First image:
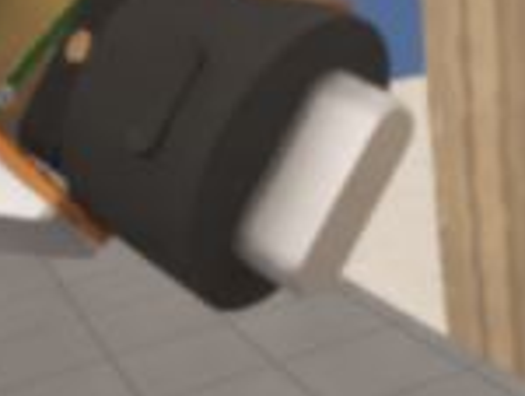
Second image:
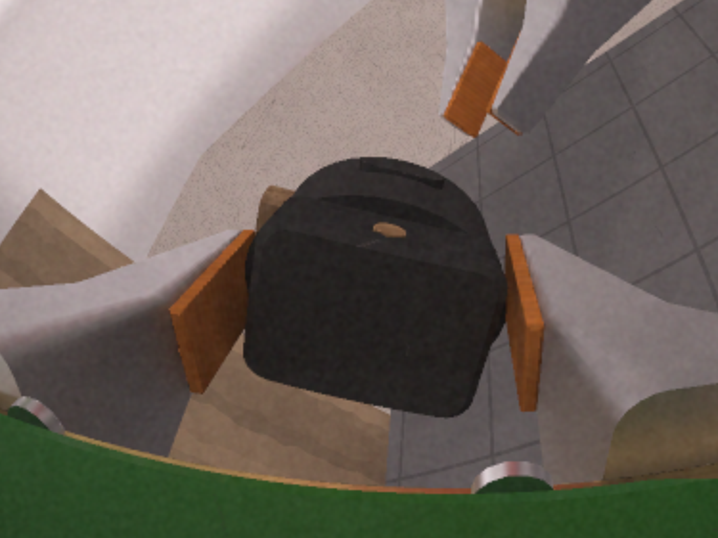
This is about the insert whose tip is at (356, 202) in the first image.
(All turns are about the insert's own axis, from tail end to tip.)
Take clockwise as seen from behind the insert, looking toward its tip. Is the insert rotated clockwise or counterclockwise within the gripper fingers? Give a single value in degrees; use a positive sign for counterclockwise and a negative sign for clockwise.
-13.9
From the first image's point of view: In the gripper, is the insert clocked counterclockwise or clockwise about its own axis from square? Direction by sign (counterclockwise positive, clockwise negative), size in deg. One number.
13.9
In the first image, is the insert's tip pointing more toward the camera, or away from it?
toward
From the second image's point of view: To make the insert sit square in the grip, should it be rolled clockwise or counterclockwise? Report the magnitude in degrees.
counterclockwise, 13.9°
